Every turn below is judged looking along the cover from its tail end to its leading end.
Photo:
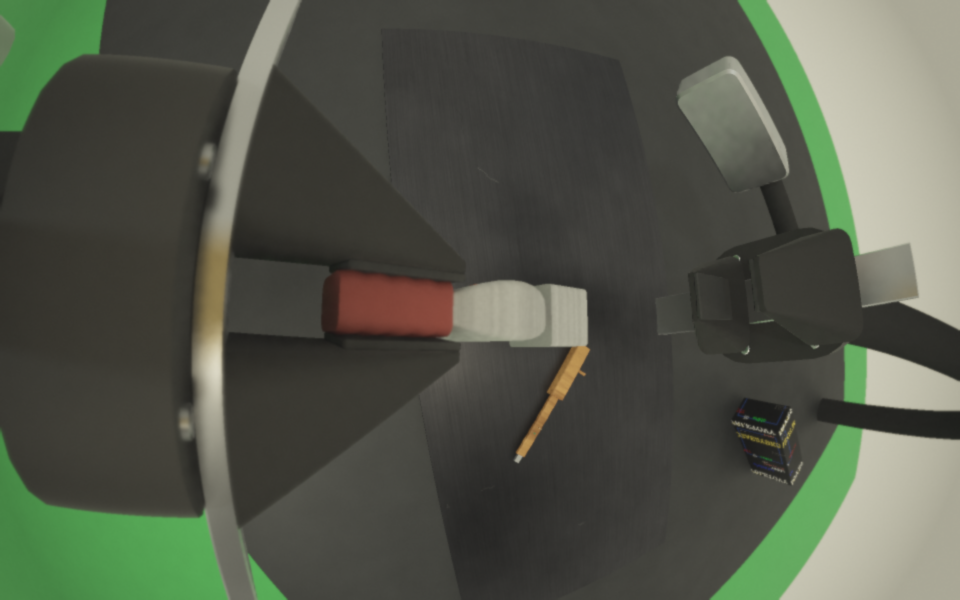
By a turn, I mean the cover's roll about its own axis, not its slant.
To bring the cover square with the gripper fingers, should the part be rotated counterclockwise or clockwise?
clockwise
